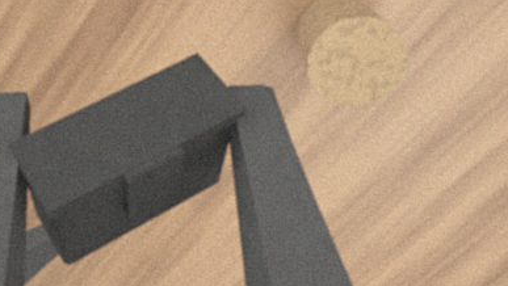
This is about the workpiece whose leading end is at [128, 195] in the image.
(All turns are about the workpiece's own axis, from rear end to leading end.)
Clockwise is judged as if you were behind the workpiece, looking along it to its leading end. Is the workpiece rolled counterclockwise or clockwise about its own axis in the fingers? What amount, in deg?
counterclockwise, 29°
